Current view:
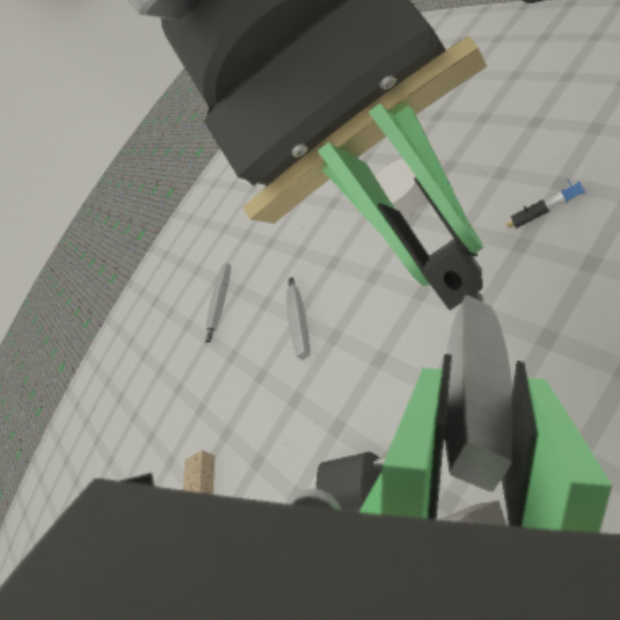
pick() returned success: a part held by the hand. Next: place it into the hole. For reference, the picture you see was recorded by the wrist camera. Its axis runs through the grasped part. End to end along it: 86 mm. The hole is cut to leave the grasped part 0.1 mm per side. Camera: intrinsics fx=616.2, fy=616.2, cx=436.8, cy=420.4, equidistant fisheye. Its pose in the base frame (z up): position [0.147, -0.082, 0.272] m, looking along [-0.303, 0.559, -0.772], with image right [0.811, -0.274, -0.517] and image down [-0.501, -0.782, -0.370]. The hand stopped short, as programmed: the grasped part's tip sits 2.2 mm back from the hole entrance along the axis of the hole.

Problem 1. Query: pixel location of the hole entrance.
(452, 280)
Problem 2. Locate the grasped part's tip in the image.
(473, 297)
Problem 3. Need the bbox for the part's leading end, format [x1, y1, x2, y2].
[463, 289, 483, 305]
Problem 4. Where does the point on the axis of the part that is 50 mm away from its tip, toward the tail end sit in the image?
(476, 370)
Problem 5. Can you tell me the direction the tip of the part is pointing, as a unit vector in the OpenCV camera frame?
[0.04, -0.48, 0.88]
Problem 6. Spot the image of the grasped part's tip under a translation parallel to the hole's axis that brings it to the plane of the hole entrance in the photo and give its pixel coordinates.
(473, 295)
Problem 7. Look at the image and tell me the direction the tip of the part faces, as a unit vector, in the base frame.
[0.01, 0.86, -0.52]
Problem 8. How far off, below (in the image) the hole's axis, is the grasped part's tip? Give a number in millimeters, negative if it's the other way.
+4.2
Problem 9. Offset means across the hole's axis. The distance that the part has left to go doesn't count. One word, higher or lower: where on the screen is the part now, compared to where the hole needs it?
lower
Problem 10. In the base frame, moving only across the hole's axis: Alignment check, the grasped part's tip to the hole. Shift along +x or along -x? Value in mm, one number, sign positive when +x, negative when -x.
-2.3
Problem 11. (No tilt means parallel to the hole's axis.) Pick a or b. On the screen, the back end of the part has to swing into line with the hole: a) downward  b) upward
b
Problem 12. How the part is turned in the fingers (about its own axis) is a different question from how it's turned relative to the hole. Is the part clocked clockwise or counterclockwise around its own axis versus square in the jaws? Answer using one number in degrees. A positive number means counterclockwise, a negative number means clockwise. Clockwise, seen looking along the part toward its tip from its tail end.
-21
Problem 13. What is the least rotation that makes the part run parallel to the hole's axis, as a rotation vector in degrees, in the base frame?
[-2, 0, 0]
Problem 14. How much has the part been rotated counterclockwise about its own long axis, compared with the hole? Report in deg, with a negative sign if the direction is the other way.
+29
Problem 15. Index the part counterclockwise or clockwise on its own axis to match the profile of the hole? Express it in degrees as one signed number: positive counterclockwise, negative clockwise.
-29
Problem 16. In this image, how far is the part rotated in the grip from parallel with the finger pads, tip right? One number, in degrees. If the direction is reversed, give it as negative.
-1
